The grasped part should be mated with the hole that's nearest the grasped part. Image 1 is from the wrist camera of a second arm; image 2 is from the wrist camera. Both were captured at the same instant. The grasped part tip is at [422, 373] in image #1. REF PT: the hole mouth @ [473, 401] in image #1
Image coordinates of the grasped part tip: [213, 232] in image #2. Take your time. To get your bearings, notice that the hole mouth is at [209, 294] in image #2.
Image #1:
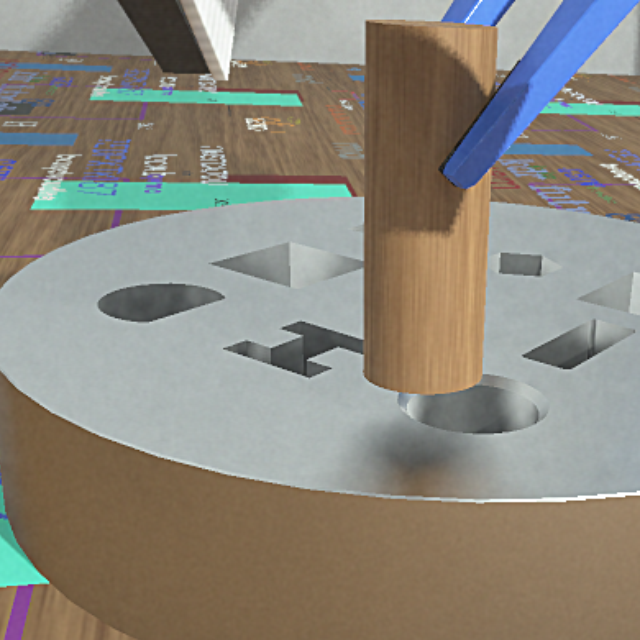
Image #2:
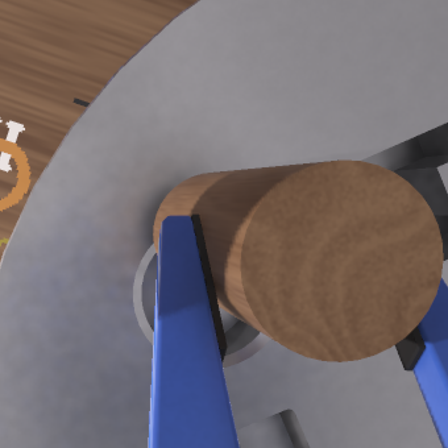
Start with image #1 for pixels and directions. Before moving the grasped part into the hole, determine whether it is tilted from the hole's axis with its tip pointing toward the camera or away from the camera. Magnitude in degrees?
2° toward
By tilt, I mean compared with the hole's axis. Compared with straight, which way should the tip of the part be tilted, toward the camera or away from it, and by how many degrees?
Away from the camera, 2°
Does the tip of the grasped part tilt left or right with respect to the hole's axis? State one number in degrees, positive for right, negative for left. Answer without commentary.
1
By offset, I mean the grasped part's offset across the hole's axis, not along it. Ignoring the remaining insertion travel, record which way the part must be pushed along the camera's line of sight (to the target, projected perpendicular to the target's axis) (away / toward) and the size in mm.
Away, 6.8 mm
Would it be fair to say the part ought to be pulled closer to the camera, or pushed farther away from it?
pushed
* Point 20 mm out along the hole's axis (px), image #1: [480, 294]
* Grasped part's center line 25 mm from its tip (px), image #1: [426, 227]
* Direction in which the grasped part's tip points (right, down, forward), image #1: [-0.05, 0.93, 0.35]
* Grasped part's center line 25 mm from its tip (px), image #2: [254, 242]
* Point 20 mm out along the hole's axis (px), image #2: [233, 309]
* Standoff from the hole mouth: 7.7 mm
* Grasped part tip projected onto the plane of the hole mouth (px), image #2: [205, 231]
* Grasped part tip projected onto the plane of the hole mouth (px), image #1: [421, 414]
